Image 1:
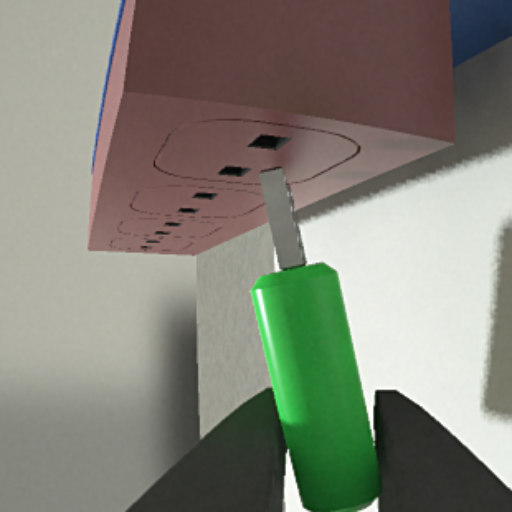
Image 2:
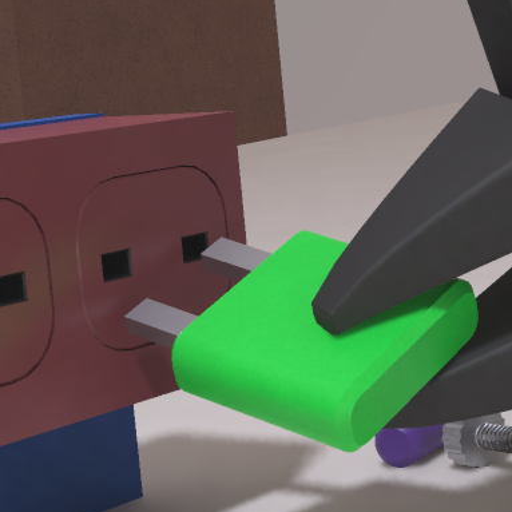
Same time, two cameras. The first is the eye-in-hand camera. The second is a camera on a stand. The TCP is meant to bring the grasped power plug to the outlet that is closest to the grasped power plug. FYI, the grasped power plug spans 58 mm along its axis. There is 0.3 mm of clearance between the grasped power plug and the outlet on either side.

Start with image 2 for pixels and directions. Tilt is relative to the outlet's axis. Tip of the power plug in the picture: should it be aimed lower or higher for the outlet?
lower
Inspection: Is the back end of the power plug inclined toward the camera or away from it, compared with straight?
The back end is inclined 3° away from the camera.
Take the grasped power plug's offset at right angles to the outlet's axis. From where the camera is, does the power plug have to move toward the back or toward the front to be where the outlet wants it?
front
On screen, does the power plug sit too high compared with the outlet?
No
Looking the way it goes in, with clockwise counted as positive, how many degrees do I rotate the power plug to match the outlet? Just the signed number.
+24
